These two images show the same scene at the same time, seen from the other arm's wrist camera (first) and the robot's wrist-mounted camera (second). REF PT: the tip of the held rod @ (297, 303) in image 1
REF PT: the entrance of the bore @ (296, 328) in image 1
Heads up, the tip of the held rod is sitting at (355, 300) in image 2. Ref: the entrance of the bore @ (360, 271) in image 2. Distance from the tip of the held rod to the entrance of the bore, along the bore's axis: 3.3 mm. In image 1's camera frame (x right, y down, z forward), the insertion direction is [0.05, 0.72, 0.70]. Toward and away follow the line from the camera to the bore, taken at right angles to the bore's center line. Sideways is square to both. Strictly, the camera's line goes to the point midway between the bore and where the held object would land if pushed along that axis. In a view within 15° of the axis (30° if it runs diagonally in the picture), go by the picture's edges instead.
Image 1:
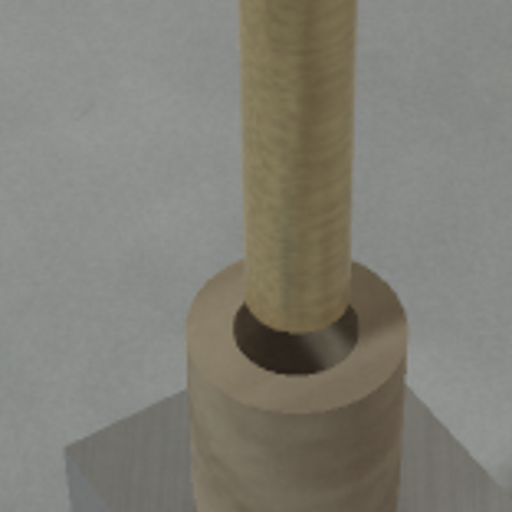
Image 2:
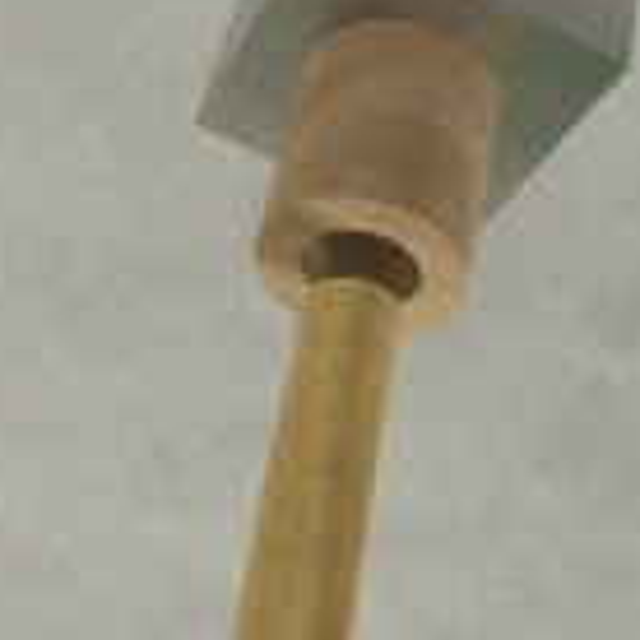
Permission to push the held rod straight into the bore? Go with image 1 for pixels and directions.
Yes. It's lined up and straight, so guide it straight in.
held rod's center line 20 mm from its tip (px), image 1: (297, 127)
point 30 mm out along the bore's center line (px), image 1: (296, 59)
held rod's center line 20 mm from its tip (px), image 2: (315, 502)
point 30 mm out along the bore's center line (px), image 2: (300, 579)
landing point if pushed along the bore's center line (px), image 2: (361, 270)
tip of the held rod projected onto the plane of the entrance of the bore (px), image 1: (297, 329)
